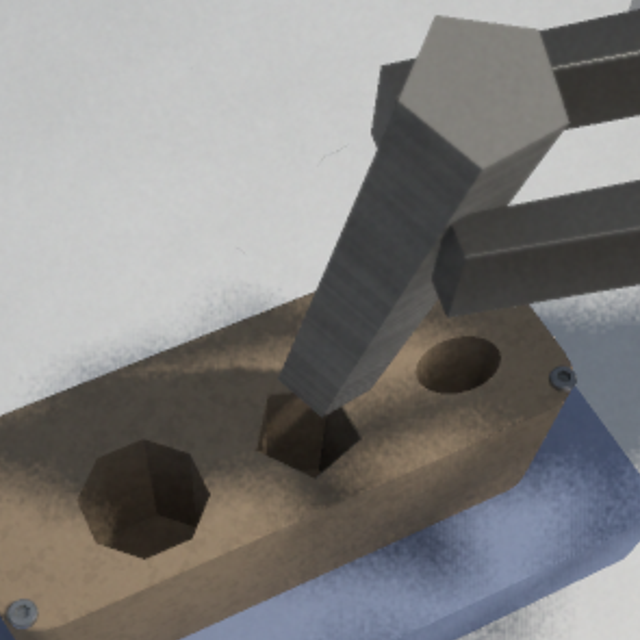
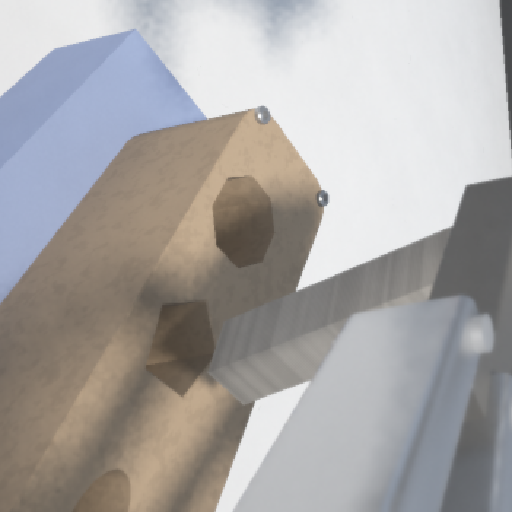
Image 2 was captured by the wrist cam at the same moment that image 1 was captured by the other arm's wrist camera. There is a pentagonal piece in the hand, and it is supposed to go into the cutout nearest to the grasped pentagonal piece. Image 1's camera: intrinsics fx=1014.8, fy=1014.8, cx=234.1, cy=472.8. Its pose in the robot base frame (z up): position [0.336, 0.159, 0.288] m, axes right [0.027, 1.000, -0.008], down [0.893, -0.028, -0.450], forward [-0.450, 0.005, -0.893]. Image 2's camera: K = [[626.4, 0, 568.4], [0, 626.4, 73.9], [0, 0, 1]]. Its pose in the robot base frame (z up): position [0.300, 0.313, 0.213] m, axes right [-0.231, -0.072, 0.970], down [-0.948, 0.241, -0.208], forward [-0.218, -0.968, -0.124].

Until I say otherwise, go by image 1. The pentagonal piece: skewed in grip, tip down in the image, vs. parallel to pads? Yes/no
No
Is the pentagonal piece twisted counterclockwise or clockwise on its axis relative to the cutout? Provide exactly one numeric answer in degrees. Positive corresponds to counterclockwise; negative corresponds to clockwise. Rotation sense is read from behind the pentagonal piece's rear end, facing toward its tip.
-11
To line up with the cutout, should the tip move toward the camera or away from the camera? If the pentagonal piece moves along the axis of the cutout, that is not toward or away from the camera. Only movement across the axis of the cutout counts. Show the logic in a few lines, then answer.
Image 1: tip at [325, 370], cutout at [306, 428]
Image 2: tip at [244, 358], cutout at [185, 343]
Let g be the gap along the axis, d the offset away from image 1's camera, and s the offset to the right in image 1
s ≈ 2.7 mm
In image 1 it looks 13.4 mm out along the axis: 0.49 g + 0.87 d - 0.01 s = 13.4
In image 2 it looks 13.2 mm out along the axis: 0.76 g + 0.23 d - 0.6 s = 13.2
Solving: g = 17.9 mm, d = 5.4 mm
=> Toward
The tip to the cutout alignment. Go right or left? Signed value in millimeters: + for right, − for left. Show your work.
Tip at [325, 370], cutout at [306, 428]
Gap along the axis ≈ 17.8 mm
Pushed straight in, it lands at [319, 410]
Its miss has a component of 11.3 px right
Scale that way ≈ 4.25 px/mm
Offset = 11.3 / 4.25 = 2.7 mm
=> -2.7
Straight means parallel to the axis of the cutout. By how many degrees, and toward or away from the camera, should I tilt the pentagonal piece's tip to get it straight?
13 degrees, toward the camera.
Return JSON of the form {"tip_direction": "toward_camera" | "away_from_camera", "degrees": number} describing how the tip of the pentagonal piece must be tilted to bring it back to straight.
{"tip_direction": "toward_camera", "degrees": 13}
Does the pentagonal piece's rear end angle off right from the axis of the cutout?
Yes
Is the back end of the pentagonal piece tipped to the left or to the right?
right
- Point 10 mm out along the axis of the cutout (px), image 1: [308, 407]
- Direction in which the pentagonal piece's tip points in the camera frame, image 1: [-0.09, 0.22, 0.97]
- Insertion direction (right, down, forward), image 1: [0.01, 0.45, 0.89]
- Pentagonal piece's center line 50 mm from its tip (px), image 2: [400, 296]
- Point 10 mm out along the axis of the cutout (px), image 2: [219, 337]
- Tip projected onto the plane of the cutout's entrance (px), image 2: [182, 368]
